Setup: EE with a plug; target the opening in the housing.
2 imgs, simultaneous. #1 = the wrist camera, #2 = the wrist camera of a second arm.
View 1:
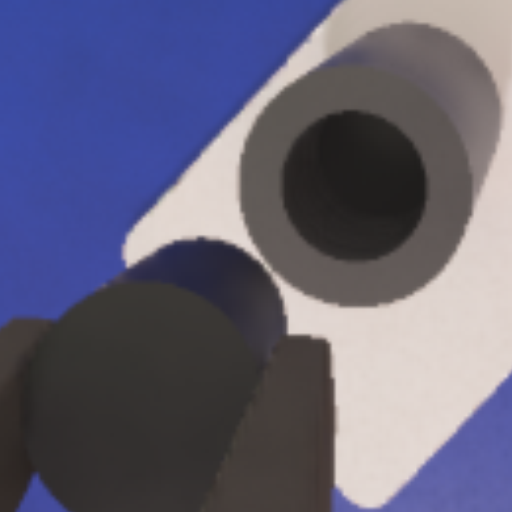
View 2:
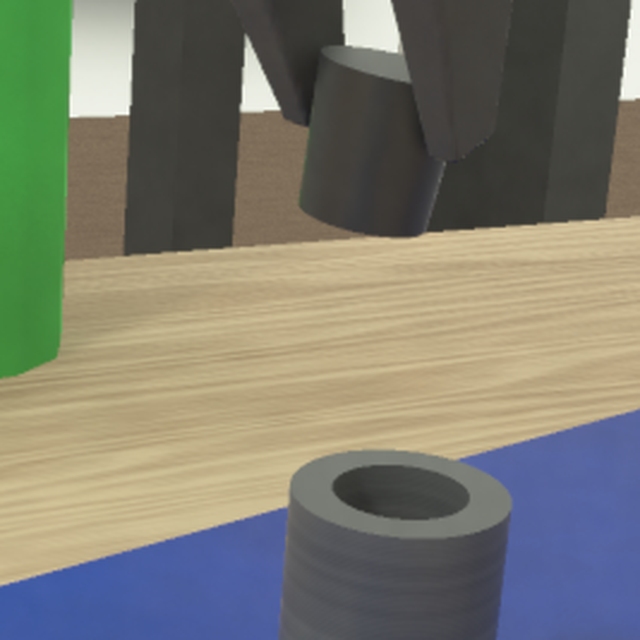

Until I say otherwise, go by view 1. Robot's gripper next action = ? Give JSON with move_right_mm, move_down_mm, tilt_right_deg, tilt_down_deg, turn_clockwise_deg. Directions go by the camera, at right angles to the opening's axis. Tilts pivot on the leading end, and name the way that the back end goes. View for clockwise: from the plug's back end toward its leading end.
{"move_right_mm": 8.7, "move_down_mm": -5.1, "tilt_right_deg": -6, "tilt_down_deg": 4, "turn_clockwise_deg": 0}
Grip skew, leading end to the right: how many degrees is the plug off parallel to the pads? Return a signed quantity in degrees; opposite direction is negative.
-6
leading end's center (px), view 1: (199, 328)
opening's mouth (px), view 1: (353, 186)
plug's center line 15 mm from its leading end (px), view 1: (166, 373)
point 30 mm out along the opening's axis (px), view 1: (305, 246)
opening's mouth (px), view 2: (401, 491)
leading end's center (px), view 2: (362, 216)
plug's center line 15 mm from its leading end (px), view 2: (382, 124)
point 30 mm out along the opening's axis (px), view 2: (417, 316)
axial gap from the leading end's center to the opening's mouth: 45.2 mm
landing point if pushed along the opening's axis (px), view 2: (339, 483)
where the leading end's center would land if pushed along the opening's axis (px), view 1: (297, 218)
